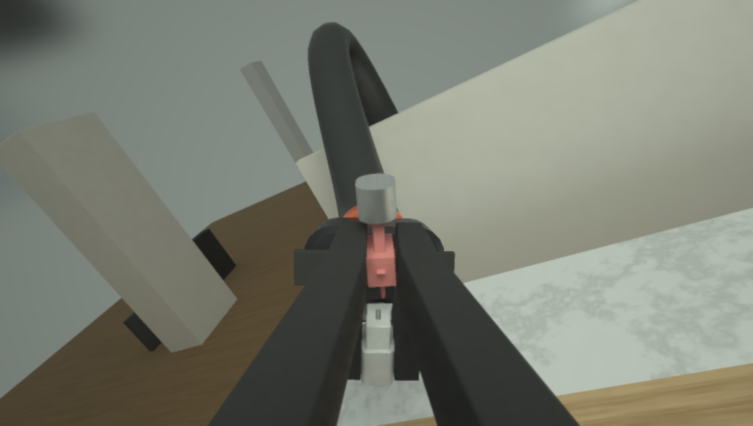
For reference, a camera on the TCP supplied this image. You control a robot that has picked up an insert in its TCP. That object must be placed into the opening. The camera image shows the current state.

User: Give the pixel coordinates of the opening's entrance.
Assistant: (378, 314)

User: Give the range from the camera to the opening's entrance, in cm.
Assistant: 12.5 cm

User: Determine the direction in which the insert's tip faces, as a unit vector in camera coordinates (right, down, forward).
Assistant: [0.07, 0.92, 0.38]

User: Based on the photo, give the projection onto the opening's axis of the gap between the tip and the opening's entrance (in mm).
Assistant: 7

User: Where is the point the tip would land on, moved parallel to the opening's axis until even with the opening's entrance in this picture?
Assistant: (382, 311)

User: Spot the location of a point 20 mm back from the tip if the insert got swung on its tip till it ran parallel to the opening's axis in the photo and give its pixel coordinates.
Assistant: (384, 240)

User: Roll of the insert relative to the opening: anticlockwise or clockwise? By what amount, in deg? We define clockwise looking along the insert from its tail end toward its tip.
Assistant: 0°

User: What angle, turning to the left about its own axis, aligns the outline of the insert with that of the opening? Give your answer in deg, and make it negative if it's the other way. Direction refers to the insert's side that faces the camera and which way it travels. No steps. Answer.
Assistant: 0

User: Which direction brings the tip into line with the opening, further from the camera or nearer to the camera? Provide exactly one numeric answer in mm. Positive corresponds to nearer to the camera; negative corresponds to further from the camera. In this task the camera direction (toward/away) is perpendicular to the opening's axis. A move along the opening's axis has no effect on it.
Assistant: 2

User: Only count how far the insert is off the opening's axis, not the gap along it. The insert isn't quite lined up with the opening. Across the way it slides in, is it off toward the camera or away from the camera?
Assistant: away

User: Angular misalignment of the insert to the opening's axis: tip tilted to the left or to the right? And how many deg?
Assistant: 5° right

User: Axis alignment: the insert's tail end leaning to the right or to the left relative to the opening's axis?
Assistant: left

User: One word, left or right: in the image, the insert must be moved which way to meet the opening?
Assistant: left

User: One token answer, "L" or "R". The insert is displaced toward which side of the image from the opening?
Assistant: R
